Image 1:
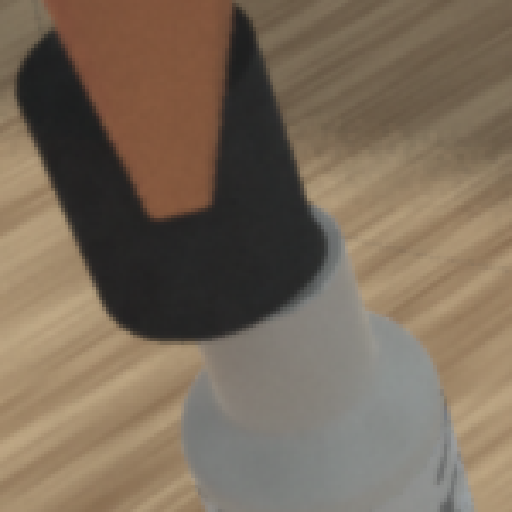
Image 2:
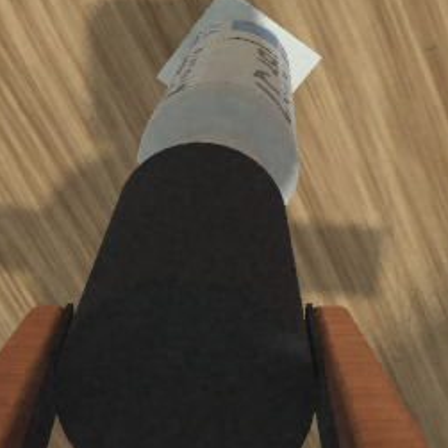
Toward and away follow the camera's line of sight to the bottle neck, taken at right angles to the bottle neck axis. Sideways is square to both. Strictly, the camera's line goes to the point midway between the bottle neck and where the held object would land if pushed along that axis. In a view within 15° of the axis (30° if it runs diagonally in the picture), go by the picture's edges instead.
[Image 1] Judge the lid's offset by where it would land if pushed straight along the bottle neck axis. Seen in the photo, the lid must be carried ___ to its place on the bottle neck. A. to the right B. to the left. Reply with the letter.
A

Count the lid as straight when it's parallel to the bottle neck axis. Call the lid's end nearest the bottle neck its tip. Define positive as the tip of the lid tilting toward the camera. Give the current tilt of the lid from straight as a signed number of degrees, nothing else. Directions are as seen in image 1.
4.0

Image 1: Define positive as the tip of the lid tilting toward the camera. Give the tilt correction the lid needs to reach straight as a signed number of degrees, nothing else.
-4.0

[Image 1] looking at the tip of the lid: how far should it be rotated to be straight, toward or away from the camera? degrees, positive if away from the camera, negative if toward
+4.0°
